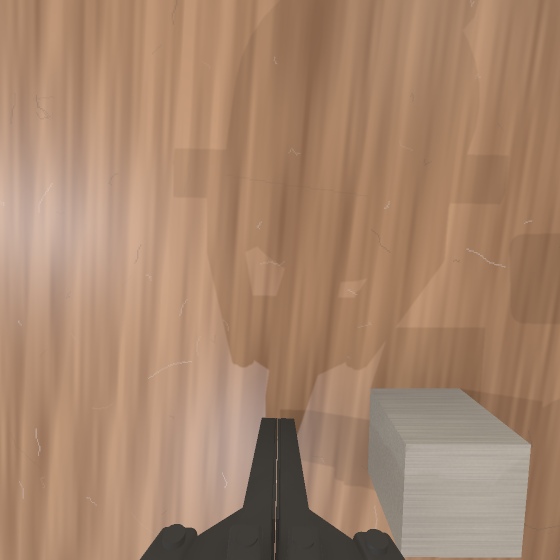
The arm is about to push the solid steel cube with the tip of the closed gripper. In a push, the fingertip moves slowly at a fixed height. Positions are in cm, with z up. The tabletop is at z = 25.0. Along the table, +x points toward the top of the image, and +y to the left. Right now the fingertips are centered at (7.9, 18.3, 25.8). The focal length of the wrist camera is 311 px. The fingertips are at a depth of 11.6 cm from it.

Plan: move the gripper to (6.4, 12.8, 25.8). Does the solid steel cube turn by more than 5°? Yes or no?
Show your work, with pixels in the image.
The push goes from (277, 442) to (425, 482).
In the image, it goes mostly right.
The center of mass is at (434, 460). Projected to the push's height, it's at (422, 443).
The push's line passes below the center of mass.
Pushing right, below the center of mass, turns it counterclockwise.
Answer: Yes

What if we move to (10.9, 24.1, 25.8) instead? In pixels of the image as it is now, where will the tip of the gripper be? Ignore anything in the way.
(118, 365)

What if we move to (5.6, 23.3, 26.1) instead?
(145, 505)
